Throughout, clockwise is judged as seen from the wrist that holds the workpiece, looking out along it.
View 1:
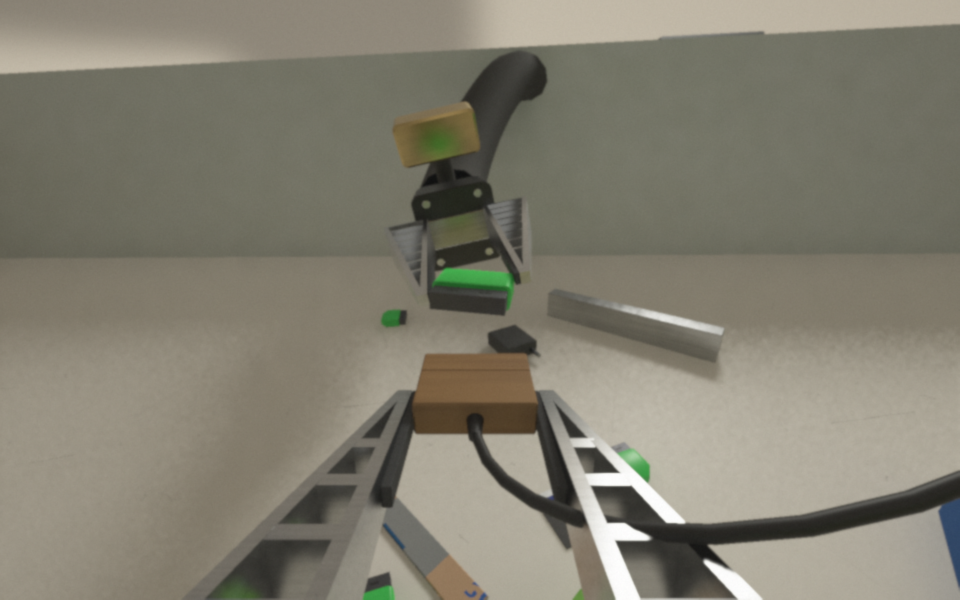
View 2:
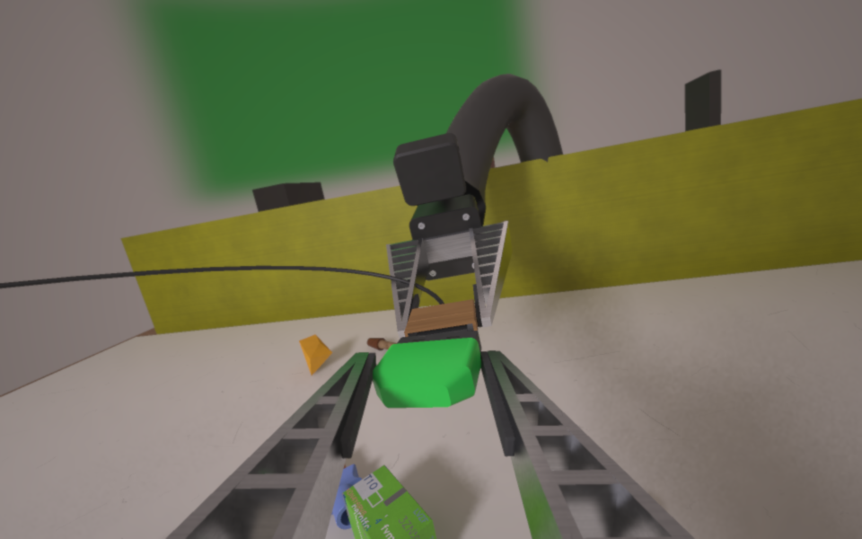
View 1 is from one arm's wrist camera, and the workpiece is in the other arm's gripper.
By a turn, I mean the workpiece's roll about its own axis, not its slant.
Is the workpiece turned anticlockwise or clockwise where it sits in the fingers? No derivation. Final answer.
Anticlockwise
